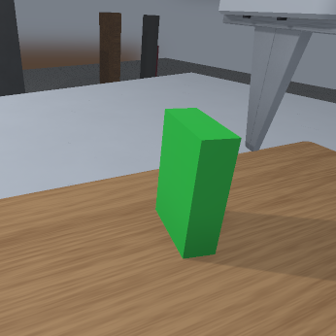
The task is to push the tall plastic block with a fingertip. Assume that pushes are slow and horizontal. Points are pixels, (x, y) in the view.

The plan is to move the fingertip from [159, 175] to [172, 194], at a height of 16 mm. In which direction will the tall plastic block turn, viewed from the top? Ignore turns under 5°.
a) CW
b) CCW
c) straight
c
